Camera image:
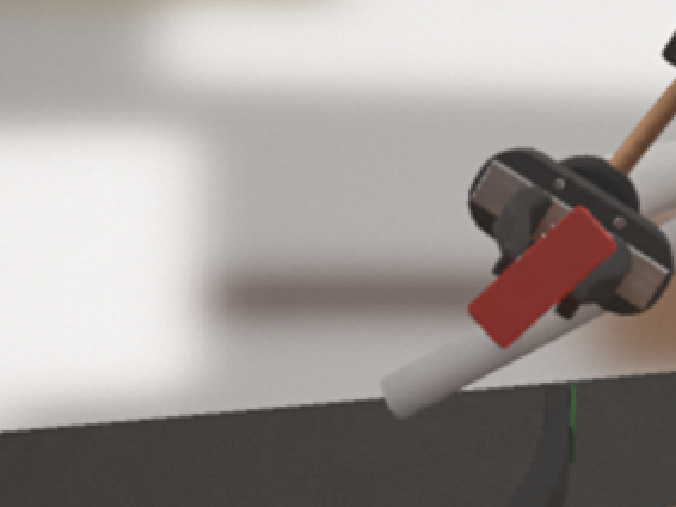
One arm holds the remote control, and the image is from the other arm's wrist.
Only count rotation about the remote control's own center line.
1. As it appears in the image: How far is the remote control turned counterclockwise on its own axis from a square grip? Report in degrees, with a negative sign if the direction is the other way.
-15

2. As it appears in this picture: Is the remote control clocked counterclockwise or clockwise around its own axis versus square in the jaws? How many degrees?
15 deg clockwise

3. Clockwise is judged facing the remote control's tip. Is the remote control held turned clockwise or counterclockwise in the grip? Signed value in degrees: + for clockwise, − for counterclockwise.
15
